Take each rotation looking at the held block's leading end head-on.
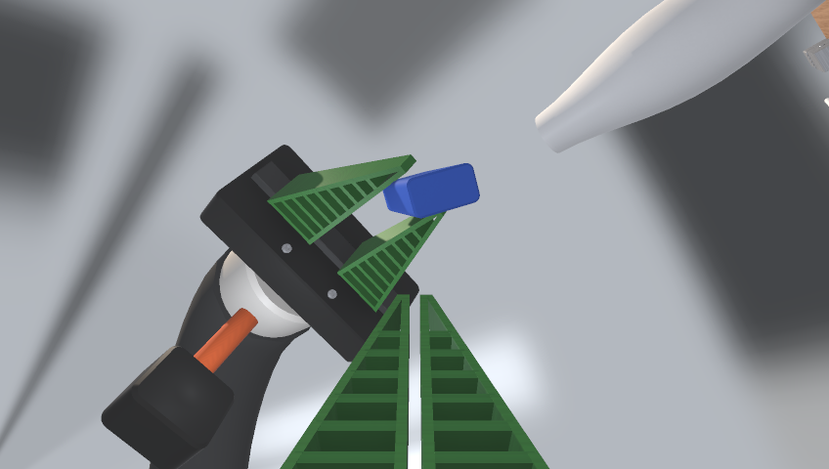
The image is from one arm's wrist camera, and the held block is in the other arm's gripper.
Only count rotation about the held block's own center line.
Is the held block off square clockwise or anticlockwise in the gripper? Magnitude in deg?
clockwise, 26°
